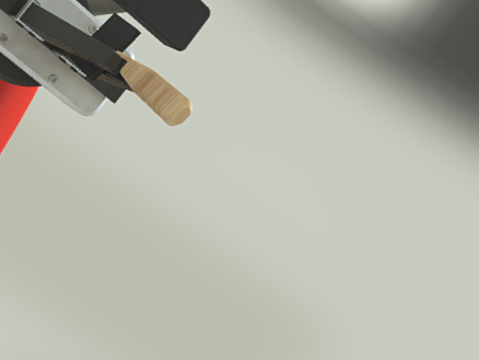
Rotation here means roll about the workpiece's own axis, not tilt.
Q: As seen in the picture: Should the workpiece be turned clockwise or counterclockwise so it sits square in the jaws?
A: counterclockwise

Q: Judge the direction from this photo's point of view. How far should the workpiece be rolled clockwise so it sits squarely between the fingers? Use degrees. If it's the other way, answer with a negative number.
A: -4

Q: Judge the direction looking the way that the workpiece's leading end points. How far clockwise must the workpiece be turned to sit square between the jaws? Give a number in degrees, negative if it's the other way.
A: +4

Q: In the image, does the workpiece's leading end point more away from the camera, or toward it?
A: toward
